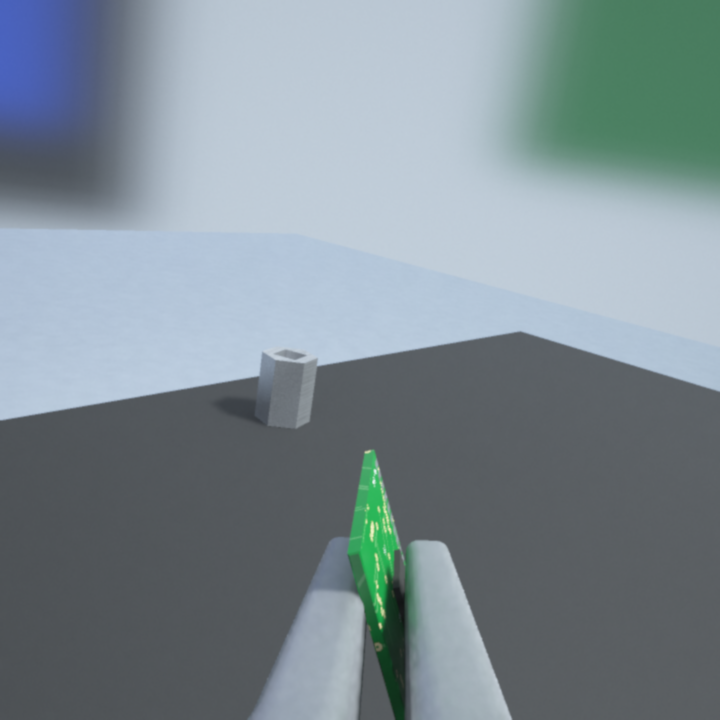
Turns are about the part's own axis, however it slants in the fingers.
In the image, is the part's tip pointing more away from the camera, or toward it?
Away
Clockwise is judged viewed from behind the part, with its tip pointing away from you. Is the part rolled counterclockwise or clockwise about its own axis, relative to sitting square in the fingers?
Counterclockwise
